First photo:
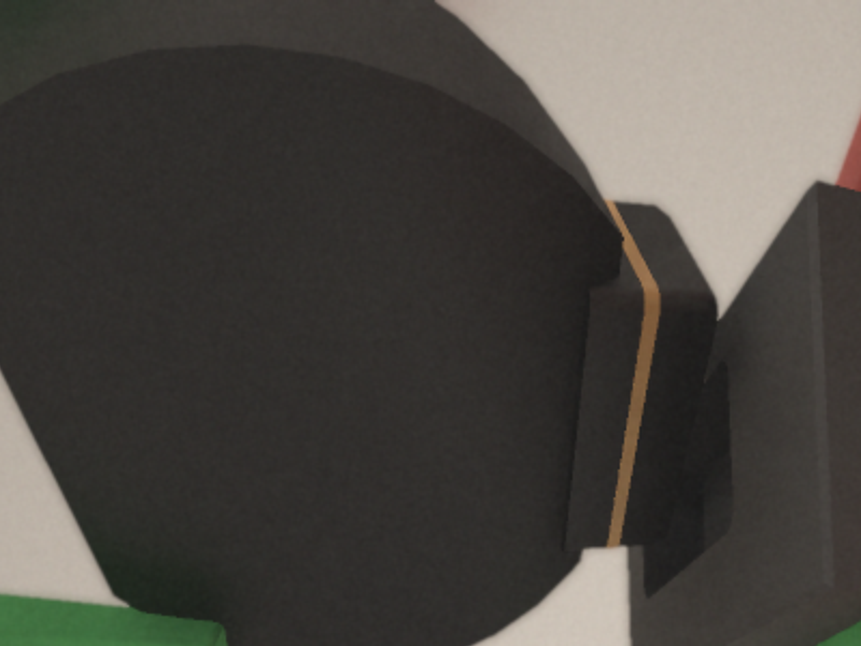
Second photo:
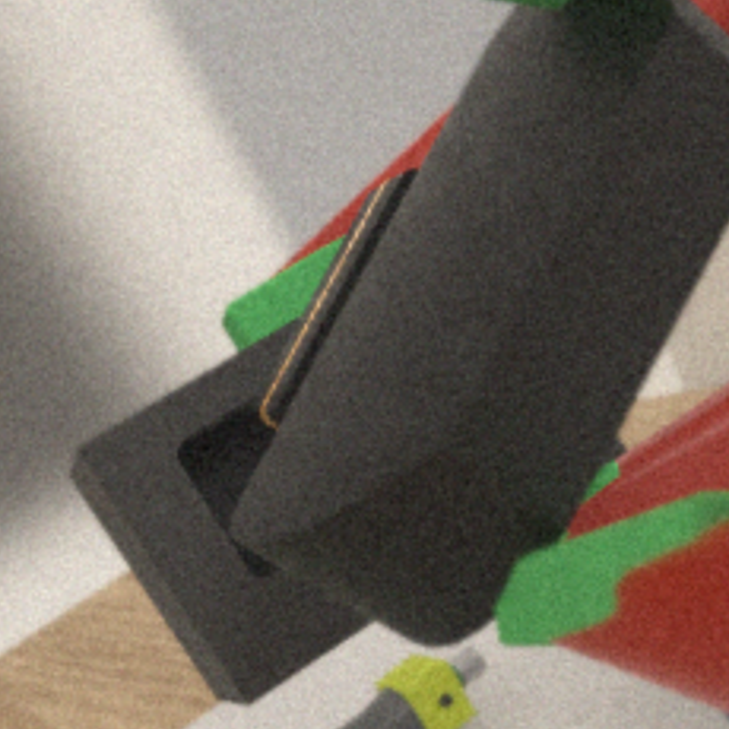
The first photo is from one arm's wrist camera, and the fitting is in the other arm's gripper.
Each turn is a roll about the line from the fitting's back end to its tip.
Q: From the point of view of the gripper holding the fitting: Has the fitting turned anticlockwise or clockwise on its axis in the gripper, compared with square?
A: Clockwise
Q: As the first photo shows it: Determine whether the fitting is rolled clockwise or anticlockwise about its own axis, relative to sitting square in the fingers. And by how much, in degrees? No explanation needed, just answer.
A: 28 deg clockwise
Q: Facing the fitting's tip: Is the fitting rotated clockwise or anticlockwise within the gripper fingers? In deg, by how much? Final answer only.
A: 28 deg anticlockwise
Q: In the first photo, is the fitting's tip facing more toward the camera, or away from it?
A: Away
